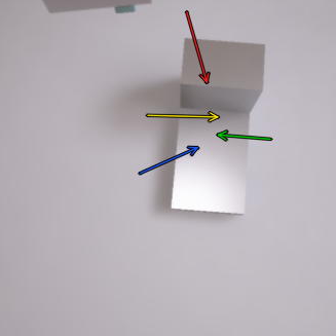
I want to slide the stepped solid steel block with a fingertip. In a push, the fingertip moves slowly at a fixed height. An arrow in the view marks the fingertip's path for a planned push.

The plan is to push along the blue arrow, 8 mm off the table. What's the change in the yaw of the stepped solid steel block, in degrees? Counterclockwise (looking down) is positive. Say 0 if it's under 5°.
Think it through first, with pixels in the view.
The push goes from (139, 173) to (197, 147).
In the view, it goes mostly right.
The center of mass is at (215, 112). Projected to the push's height, it's at (213, 118).
The push's line passes below the center of mass.
Pushing right, below the center of mass, turns it counterclockwise.
Answer: 16
